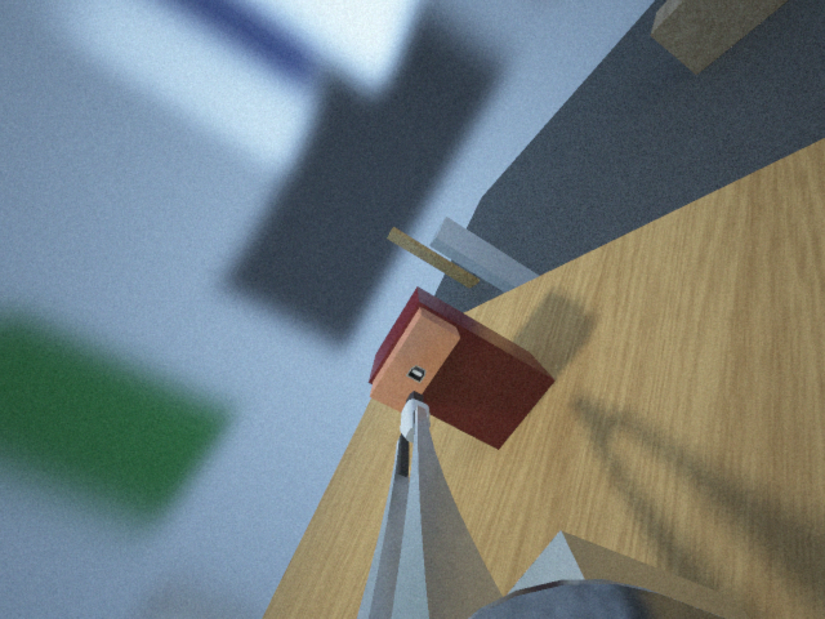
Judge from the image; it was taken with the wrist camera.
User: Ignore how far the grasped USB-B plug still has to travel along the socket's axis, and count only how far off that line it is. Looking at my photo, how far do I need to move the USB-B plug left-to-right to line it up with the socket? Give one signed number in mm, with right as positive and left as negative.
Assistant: +1.3 mm

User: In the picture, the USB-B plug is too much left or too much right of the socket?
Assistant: Too much left

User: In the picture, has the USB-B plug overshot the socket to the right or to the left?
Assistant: It has overshot to the left.

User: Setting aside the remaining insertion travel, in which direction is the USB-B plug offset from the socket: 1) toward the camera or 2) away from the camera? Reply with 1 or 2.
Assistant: 2

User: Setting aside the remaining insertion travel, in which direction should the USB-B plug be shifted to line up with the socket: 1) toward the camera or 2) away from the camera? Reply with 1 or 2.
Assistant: 1
